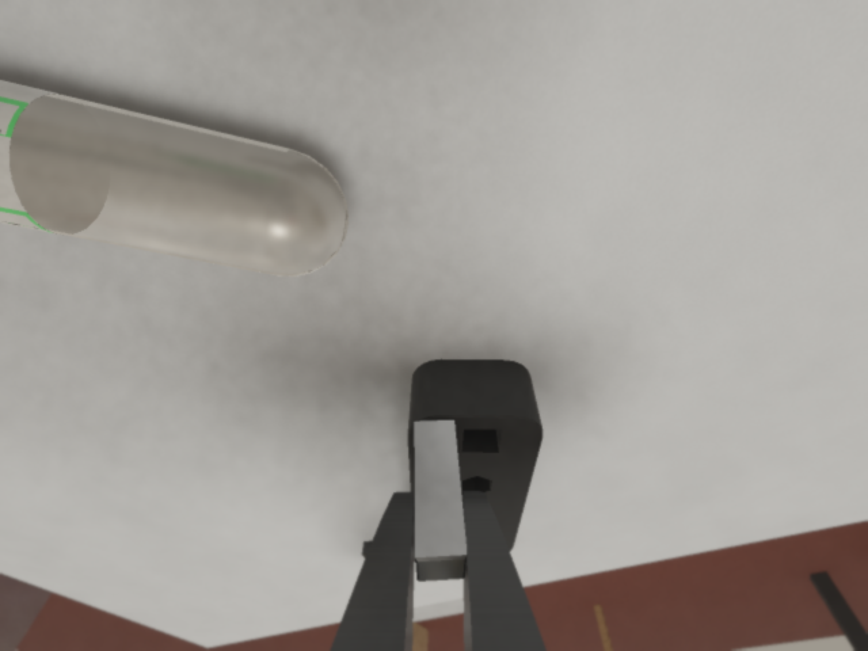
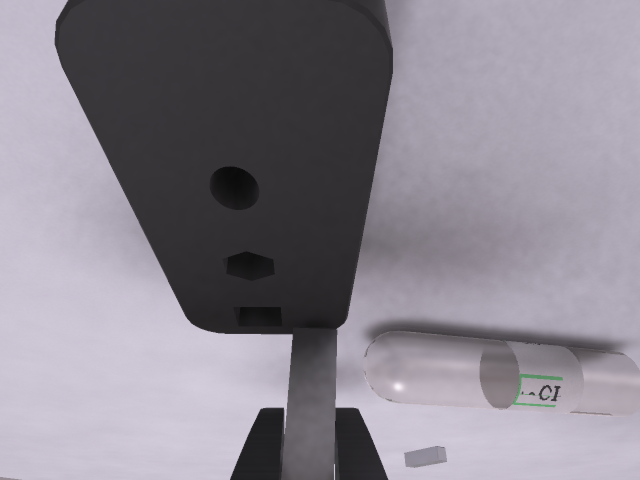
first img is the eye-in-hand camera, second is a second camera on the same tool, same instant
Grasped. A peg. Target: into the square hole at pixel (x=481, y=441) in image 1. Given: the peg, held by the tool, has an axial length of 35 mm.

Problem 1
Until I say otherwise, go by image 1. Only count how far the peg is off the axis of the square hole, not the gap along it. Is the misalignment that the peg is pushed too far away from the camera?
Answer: No

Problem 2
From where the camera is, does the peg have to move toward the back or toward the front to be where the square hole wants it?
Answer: back

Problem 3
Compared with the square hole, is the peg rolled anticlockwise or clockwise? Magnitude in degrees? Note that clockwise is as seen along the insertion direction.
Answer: 0.6° anticlockwise

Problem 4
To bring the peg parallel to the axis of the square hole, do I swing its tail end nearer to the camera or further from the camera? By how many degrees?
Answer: 1.0° further

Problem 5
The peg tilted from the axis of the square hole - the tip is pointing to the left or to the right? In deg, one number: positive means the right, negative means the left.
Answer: -3.0

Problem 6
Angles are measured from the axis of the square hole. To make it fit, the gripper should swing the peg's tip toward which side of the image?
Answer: Right

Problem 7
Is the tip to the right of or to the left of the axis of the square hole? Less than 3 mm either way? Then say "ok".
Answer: Left

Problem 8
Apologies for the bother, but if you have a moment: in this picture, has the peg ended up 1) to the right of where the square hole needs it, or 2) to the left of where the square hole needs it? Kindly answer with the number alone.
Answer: 2
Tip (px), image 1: (434, 431)
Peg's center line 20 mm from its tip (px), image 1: (437, 501)
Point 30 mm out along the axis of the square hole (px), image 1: (491, 551)
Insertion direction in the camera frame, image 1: [-0.01, -0.63, 0.77]
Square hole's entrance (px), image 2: (258, 317)
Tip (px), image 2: (315, 334)
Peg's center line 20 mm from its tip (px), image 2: (310, 421)
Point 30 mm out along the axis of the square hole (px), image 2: (248, 458)
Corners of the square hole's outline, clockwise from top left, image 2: (232, 306), (280, 307), (282, 326), (238, 326)
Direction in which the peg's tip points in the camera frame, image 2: [0.05, -0.84, 0.55]
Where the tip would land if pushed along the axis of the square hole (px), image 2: (315, 328)
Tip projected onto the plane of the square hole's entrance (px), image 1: (434, 426)
